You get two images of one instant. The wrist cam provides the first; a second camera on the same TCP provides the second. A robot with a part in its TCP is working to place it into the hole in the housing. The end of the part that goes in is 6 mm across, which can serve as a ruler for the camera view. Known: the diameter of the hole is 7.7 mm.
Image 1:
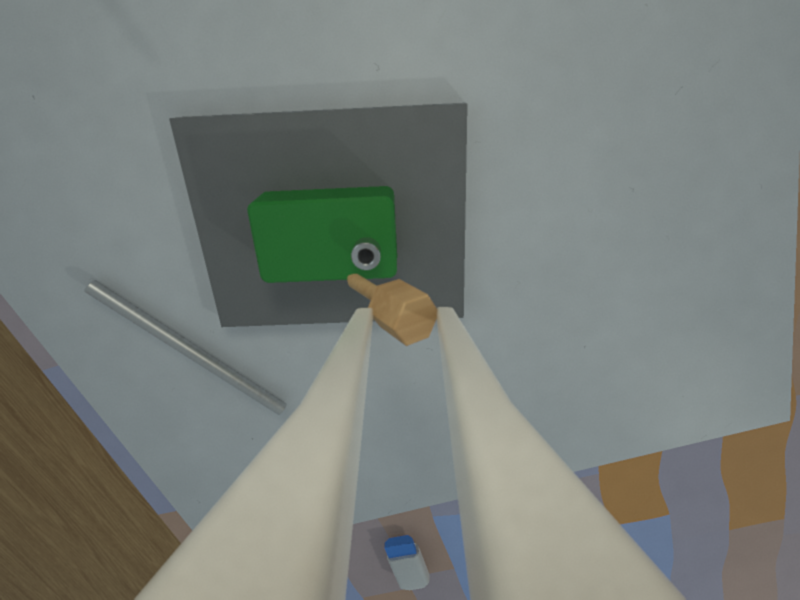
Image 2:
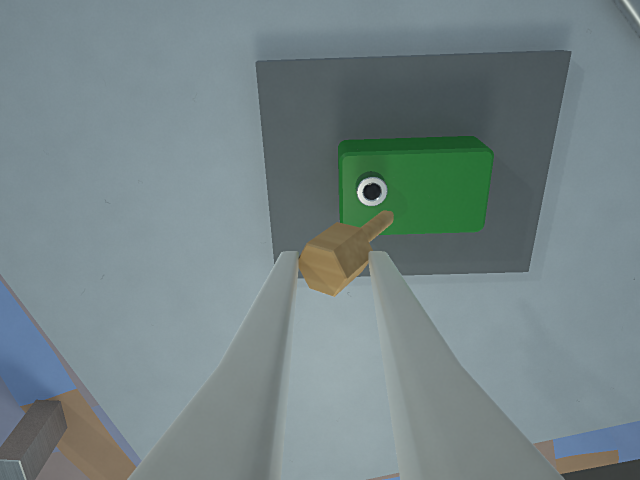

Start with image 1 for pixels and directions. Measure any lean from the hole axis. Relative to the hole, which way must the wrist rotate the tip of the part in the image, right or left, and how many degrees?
Right, 32 degrees

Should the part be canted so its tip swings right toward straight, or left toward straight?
Right

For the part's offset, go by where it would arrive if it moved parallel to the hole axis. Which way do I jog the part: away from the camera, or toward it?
toward

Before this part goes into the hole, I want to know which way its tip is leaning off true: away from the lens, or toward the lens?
Away from the lens

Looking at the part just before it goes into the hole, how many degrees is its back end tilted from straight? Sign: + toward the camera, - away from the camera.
+12°

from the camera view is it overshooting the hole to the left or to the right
to the left
